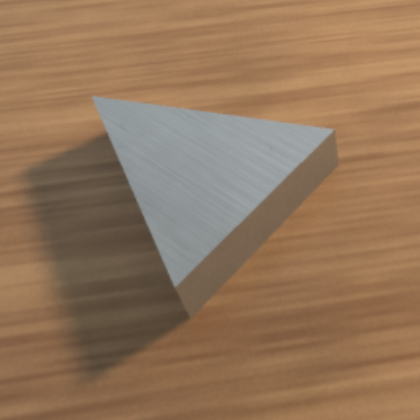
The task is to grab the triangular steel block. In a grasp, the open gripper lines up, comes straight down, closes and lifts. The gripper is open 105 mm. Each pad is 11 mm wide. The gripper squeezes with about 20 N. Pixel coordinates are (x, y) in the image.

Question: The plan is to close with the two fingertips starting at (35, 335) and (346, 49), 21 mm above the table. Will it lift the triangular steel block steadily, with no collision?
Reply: No.
